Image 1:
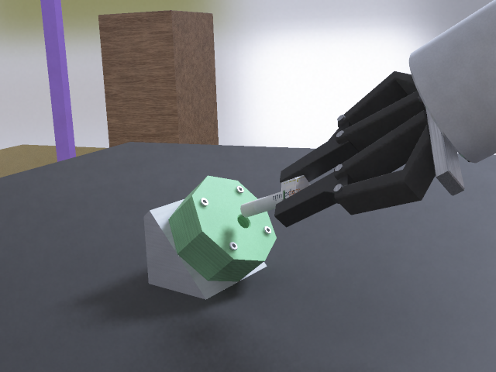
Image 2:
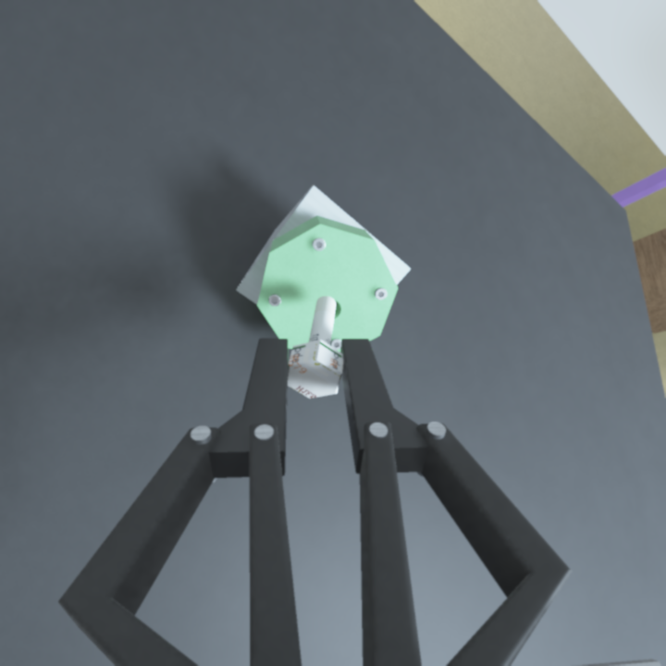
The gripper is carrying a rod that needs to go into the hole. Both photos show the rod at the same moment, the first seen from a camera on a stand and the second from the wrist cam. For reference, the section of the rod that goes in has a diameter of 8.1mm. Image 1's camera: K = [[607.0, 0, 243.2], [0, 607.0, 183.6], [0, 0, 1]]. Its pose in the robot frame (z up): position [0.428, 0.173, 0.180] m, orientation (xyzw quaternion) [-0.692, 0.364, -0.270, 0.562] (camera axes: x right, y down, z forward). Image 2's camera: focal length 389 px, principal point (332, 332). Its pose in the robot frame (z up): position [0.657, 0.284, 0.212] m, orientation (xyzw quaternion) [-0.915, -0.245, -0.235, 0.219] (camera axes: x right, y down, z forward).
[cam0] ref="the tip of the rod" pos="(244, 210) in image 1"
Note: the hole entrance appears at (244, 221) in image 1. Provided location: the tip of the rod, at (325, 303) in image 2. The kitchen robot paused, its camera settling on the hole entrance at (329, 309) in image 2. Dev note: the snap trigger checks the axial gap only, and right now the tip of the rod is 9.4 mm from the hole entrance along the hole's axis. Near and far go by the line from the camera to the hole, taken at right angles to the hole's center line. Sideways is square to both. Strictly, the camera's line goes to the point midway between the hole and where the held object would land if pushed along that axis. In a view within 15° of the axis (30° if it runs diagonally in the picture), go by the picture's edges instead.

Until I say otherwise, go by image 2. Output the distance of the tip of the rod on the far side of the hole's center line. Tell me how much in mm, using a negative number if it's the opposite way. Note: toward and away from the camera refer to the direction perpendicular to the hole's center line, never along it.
-6.4

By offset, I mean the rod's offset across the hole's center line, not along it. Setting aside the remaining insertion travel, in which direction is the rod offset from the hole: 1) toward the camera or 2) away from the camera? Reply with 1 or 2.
1

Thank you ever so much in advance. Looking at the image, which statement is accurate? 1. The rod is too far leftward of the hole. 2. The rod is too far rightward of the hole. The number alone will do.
1

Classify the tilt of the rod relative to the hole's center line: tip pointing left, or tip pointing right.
right

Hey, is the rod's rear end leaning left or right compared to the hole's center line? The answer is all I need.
left

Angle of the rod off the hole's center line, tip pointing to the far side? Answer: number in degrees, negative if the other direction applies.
-14
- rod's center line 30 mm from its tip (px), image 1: (286, 197)
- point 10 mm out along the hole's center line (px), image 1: (254, 212)
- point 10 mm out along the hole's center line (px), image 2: (331, 318)
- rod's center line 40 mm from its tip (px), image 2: (313, 375)
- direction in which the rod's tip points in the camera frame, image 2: [0.09, -0.65, 0.76]
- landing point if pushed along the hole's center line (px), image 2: (324, 296)
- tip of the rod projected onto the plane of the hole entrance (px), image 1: (235, 219)
